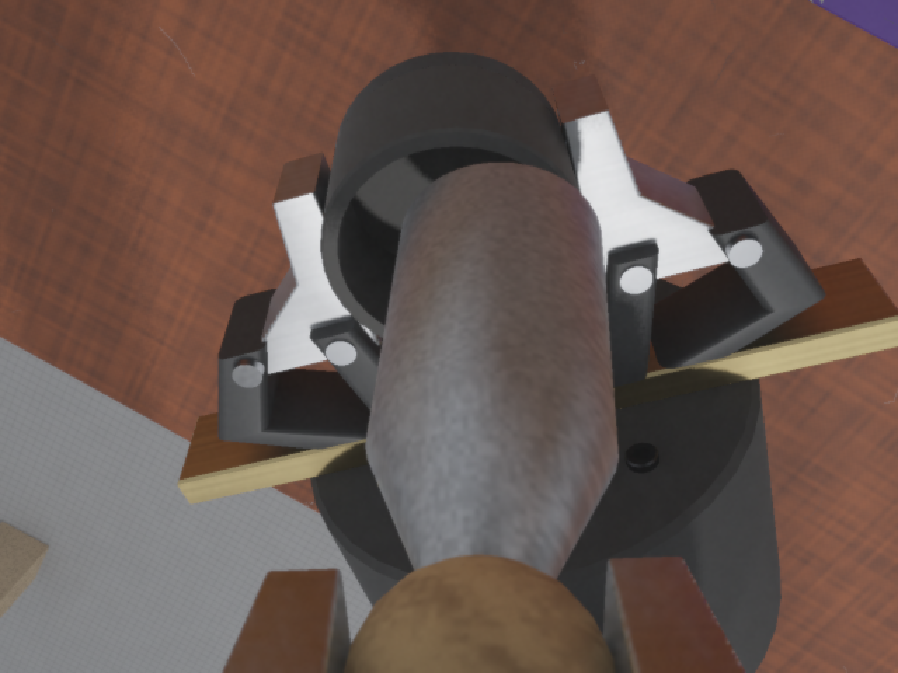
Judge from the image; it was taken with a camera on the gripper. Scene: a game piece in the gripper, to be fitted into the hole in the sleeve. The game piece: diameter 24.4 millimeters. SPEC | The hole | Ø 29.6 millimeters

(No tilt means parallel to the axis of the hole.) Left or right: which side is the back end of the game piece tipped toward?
Left
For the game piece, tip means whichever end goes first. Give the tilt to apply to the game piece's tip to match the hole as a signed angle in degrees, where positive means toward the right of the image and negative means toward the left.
-6.0°
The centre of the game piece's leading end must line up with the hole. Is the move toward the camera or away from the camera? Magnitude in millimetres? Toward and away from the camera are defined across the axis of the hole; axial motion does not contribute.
Away, 2.9 mm
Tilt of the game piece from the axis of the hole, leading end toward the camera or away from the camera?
Toward
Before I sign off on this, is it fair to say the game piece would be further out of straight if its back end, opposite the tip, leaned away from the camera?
Yes
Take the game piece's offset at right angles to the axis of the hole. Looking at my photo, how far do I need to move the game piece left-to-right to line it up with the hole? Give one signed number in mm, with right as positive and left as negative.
-5.8 mm
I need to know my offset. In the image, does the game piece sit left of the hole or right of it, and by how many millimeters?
Right of it, 5.8 mm
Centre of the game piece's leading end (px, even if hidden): (500, 243)
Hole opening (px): (454, 253)
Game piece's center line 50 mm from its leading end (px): (482, 636)
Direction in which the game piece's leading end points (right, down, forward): [0.07, -0.73, 0.68]
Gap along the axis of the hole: 3.1 mm
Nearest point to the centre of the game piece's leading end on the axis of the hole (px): (455, 266)
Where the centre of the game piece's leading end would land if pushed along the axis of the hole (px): (499, 229)
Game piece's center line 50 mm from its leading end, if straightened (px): (544, 591)
